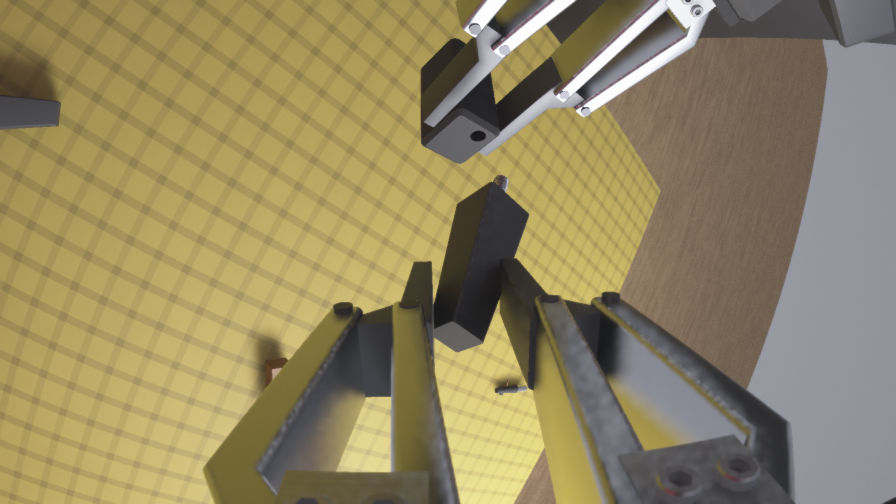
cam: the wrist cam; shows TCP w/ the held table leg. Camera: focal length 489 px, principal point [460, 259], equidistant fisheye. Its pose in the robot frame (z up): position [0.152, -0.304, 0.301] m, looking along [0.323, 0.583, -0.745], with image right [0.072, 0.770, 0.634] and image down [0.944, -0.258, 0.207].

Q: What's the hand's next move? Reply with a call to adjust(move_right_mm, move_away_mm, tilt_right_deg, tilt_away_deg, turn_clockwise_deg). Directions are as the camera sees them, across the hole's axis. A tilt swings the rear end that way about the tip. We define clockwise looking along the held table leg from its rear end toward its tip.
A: adjust(-7.4, 3.0, 16, 13, 0)
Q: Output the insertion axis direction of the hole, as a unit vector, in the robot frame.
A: [-0.66, 0.47, -0.58]
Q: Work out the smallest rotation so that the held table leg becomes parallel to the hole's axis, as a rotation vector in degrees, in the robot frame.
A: [-12, 2, 16]
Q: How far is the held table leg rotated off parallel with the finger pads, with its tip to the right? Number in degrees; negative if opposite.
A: 17
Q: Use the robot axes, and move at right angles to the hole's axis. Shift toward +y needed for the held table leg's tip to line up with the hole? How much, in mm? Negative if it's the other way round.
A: -4
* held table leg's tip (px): [501, 180]
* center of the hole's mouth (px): [478, 136]
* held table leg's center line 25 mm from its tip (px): [488, 223]
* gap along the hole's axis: 28 mm
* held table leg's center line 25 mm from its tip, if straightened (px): [508, 233]
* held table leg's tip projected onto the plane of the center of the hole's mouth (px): [494, 129]
